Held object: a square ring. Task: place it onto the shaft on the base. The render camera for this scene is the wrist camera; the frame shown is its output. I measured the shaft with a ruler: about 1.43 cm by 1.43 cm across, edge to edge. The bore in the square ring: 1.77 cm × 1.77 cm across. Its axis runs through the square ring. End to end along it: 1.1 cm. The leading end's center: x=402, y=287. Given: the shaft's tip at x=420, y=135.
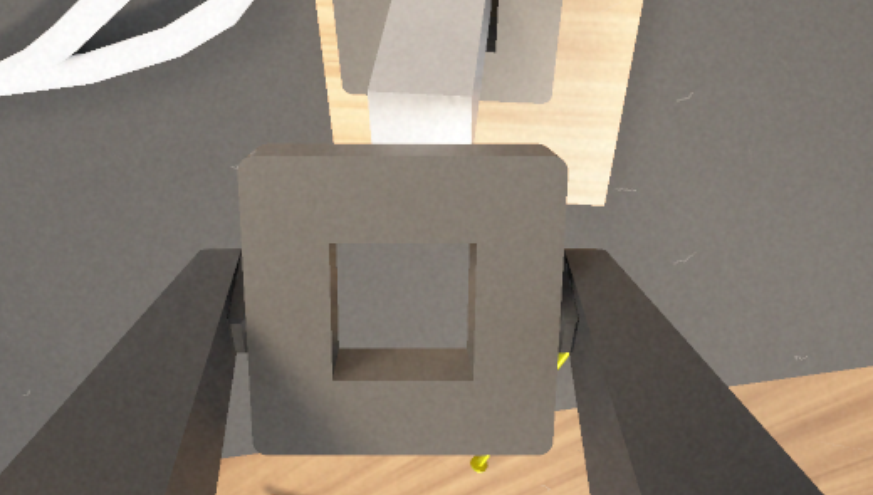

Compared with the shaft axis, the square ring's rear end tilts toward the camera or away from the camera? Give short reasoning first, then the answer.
If it were straight, the square ring would be seen about 50° from end-on
It's seen about 17° from end-on
Its rear end leans 50 - 17 = 33° toward the camera, so its leading end points away from the camera
Answer: Toward
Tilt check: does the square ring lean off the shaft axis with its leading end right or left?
Left
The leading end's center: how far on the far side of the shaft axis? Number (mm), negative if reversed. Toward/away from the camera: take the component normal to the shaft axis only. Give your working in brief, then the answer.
Leading end at x=402, y=287, shaft at x=420, y=135
Gap along the axis ≈ 20.4 mm
Pushed straight on, it lands at x=421, y=185
Its miss has a component of 48.7 px away from the camera
Scale that way ≈ 5.2 px/mm
Offset = 48.7 / 5.2 = 9.4 mm
Answer: +9.4
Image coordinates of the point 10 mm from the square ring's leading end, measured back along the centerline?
x=402, y=310
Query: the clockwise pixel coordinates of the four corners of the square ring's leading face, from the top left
x=252, y=143, x=552, y=143, x=539, y=417, x=266, y=417
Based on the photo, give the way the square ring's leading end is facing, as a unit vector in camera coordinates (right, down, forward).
[0.00, -0.29, 0.96]
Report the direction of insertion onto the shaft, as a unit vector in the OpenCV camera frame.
[0.13, -0.75, 0.64]
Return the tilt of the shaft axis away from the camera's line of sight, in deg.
40°
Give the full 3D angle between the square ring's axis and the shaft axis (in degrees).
33°
